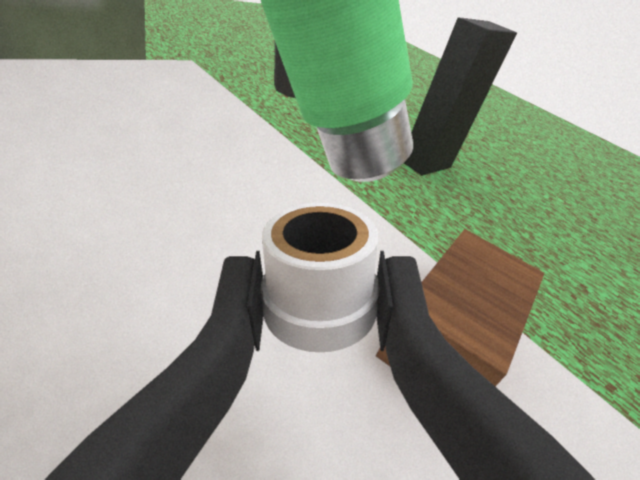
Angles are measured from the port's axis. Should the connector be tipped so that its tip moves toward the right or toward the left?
Its tip should move toward the left.
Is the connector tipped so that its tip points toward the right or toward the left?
Its tip points toward the right.
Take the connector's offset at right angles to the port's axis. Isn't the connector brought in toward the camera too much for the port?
Yes
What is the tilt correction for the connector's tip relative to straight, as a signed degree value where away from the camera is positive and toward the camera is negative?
-8°
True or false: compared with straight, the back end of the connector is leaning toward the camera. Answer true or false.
true
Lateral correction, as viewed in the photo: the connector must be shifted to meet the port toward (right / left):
Left
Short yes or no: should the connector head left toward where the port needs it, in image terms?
Yes
